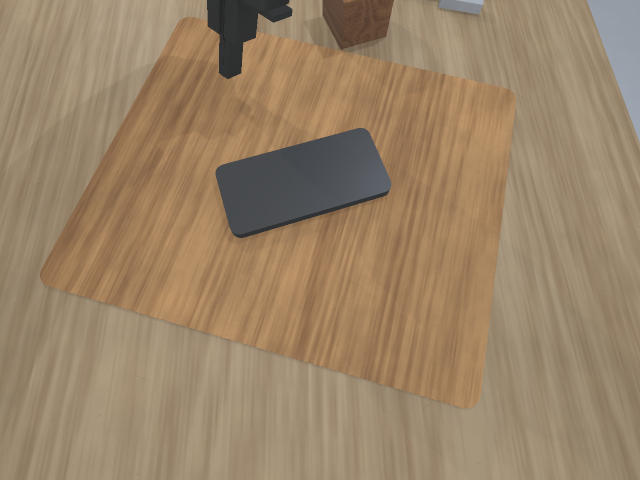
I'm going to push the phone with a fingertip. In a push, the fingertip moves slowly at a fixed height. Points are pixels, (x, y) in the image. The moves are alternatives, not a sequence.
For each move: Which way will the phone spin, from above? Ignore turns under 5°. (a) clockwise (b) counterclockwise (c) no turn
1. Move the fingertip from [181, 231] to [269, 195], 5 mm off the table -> c
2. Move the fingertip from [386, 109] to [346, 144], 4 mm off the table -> c
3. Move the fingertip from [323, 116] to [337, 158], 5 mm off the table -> a
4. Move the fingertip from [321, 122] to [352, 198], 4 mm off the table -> a
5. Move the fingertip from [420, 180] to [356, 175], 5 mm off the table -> c
